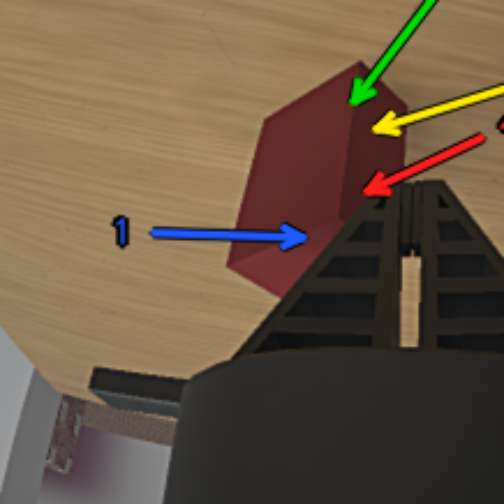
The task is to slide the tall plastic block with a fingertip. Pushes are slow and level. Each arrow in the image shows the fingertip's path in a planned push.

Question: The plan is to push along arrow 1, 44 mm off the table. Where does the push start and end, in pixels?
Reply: From (154, 232) to (302, 237)

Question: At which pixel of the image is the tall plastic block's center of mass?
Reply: (321, 181)

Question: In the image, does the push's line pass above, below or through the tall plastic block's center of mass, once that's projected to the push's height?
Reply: Below it

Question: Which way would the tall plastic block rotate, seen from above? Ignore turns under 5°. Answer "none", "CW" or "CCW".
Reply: CCW
